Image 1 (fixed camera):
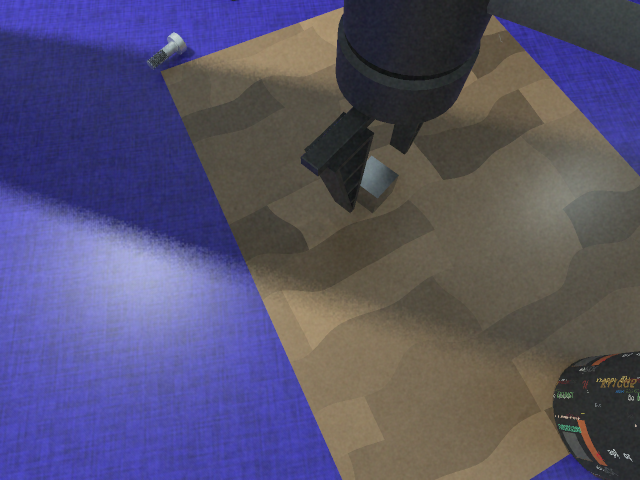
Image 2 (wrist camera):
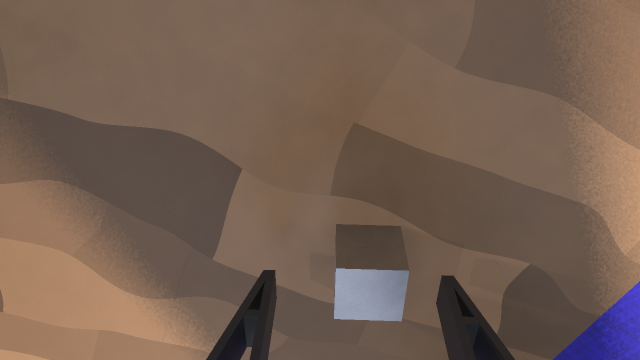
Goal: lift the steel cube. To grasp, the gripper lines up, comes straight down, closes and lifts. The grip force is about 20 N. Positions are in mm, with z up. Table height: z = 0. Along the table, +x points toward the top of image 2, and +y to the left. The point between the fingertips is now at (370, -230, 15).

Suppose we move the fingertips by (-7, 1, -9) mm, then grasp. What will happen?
It's held firmly, and lifts cleanly.

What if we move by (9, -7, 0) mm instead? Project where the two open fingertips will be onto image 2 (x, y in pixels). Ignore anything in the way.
(296, 265) and (464, 270)

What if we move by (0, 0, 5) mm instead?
(274, 295) and (441, 300)

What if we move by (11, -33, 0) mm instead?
(376, 261) and (547, 266)

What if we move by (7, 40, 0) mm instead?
(154, 265) and (318, 270)
